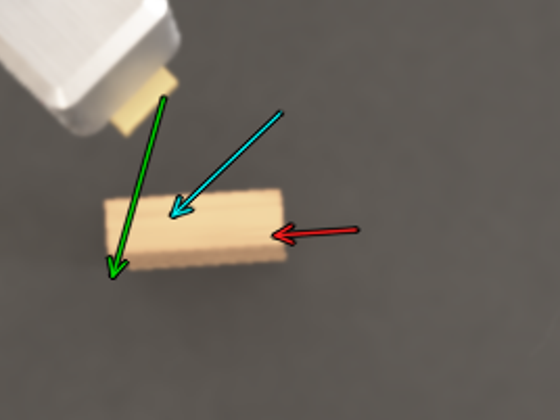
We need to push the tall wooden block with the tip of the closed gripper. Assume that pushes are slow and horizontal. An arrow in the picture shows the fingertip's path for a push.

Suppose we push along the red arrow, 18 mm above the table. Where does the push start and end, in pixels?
From [356, 229] to [275, 235]

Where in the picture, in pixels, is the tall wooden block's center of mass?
[200, 232]

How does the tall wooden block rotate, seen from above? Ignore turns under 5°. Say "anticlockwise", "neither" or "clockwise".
neither
